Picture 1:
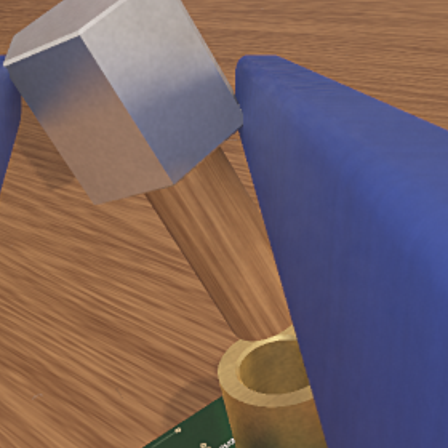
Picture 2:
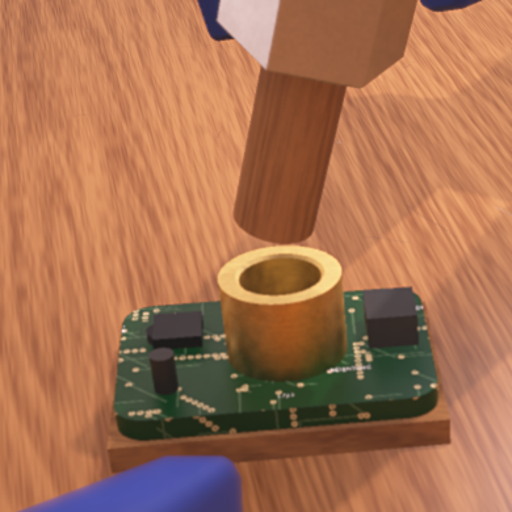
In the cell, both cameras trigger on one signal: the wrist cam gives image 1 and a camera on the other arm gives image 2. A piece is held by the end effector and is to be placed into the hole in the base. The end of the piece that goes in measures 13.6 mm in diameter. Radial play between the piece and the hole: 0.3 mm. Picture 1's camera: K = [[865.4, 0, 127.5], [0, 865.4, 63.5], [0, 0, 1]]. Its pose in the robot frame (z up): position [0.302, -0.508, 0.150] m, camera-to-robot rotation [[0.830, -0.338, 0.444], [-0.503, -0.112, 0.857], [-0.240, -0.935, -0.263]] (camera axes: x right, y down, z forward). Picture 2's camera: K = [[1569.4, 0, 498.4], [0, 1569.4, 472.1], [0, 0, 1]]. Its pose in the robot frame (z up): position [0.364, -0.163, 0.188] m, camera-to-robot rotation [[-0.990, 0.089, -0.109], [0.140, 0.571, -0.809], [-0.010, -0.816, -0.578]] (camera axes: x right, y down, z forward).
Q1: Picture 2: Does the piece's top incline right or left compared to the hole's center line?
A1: right
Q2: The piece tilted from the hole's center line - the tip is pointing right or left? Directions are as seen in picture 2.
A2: left
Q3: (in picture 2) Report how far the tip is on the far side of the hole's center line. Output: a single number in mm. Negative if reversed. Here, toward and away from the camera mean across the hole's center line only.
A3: 0.0
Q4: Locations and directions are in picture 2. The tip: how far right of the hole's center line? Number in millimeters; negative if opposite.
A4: -0.1
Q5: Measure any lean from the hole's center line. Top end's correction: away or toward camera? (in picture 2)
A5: away
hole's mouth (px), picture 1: (280, 363)
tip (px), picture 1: (269, 309)
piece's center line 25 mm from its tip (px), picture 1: (193, 187)
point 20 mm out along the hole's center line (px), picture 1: (256, 256)
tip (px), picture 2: (273, 220)
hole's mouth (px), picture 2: (279, 274)
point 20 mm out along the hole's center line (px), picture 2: (268, 165)
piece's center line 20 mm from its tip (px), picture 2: (295, 115)
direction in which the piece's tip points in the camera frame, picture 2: [-0.27, 0.73, 0.62]
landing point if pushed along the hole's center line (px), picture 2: (279, 274)
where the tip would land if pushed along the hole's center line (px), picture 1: (281, 362)
